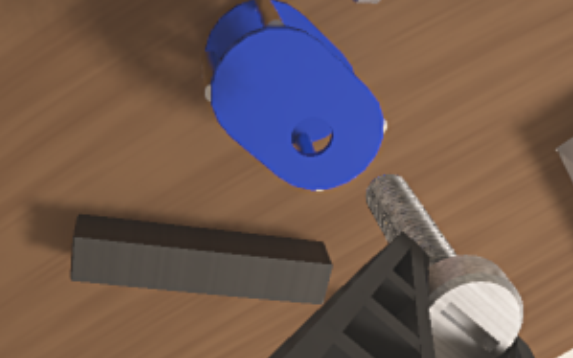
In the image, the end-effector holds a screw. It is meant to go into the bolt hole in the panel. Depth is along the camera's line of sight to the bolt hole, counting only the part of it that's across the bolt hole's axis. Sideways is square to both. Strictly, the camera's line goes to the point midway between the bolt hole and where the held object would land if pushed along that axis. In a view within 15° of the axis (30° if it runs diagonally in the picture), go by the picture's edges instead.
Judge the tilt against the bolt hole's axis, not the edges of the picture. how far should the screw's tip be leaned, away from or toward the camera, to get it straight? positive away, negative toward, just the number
-2°

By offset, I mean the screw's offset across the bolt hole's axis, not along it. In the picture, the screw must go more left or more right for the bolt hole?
More left

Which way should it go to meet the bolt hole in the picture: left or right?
Left

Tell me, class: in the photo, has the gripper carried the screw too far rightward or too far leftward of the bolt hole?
It has carried it too far rightward.

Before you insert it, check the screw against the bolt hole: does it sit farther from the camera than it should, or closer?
Farther

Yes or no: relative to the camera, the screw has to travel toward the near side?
Yes

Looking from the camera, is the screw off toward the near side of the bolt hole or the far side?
Far side
